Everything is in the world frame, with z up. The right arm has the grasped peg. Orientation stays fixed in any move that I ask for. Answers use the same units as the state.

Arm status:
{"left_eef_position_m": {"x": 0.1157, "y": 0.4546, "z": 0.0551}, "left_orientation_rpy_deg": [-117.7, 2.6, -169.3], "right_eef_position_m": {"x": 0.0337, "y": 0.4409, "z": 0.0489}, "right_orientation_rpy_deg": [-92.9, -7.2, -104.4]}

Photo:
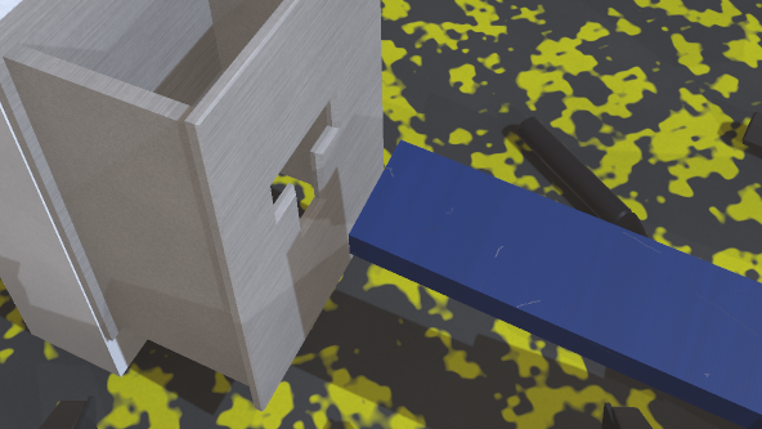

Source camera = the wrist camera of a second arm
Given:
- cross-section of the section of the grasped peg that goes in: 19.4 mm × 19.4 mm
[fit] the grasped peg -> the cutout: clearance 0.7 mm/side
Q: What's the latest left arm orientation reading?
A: [-117.7, 2.6, -169.3]
